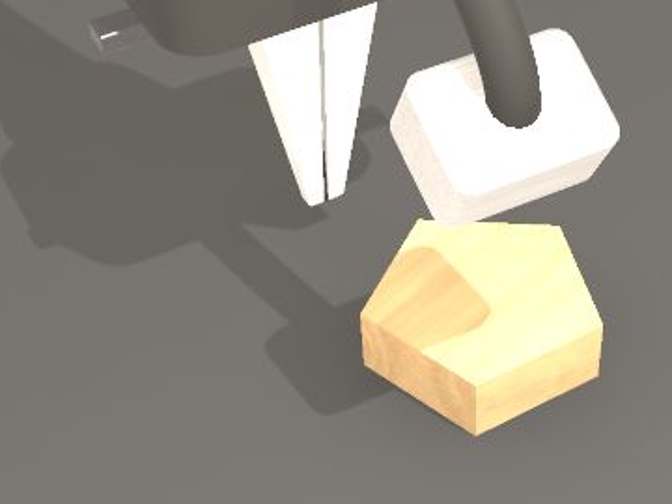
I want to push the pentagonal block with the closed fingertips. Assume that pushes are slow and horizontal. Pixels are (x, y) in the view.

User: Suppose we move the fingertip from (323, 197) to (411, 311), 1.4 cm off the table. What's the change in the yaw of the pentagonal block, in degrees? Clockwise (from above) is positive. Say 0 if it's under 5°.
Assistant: -14
